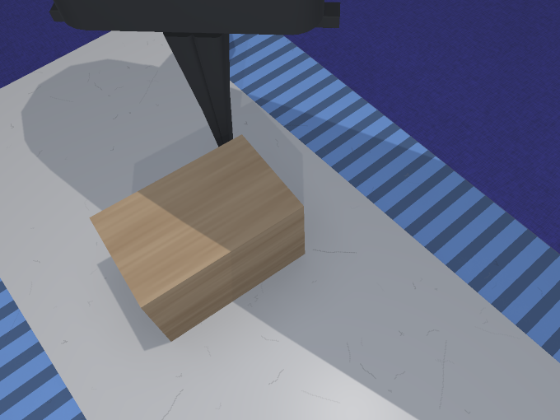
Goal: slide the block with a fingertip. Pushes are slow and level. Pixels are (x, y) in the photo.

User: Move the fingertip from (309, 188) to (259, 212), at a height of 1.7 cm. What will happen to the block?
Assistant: It slides along with almost no turn.
